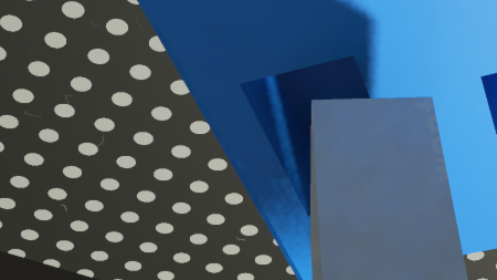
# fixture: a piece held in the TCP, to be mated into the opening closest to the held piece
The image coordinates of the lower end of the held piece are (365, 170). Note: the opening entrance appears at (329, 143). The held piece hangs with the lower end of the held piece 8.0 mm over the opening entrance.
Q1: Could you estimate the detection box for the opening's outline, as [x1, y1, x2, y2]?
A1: [239, 55, 408, 216]

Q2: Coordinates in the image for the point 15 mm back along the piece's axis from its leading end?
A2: (375, 253)

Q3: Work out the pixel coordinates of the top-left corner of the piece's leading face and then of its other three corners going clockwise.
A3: (314, 99), (428, 96), (409, 230), (312, 233)

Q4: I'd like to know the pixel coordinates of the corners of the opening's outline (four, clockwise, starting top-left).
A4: (239, 83), (353, 55), (408, 195), (308, 216)

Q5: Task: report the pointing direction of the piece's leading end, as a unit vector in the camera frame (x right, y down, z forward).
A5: [-0.01, -0.66, 0.75]

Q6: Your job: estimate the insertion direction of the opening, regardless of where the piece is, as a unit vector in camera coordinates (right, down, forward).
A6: [-0.01, -0.64, 0.77]

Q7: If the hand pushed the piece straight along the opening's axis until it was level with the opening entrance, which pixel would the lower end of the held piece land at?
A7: (361, 132)

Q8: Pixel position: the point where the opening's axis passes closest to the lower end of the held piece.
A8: (332, 181)

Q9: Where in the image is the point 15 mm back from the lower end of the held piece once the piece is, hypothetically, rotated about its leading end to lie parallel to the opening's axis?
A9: (375, 251)

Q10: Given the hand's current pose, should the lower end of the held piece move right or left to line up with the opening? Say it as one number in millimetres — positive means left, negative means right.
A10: 5.6

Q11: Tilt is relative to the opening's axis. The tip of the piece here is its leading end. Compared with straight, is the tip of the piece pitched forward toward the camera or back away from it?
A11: The tip is pitched forward toward the camera.

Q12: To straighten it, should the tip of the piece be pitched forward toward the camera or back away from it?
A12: The tip should be pitched back away from the camera.

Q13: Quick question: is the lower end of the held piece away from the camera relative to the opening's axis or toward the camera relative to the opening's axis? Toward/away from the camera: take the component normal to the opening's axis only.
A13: Toward

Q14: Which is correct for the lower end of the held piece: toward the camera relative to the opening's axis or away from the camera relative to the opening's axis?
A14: Toward

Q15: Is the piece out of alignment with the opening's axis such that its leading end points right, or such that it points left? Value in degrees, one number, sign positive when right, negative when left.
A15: 0

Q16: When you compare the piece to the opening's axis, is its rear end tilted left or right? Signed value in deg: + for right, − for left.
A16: 0

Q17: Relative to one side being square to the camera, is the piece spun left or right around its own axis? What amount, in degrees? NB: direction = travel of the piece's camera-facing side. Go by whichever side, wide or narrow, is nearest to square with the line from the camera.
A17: Right, 7°

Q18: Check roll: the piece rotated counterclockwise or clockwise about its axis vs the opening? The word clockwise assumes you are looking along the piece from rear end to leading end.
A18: Clockwise

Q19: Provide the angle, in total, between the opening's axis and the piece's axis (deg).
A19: 2°
